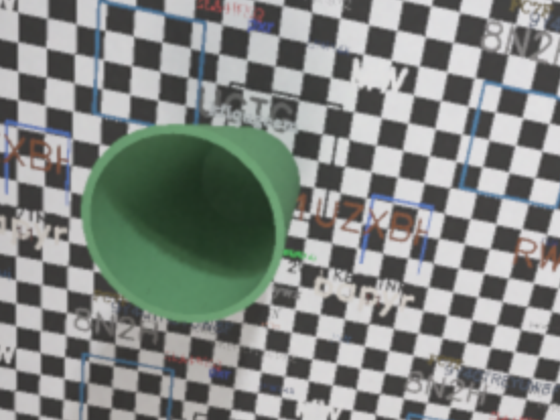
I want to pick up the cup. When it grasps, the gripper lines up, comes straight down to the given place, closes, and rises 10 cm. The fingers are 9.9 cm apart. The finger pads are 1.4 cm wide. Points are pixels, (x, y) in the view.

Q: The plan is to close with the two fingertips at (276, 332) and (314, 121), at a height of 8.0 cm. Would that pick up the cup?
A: No
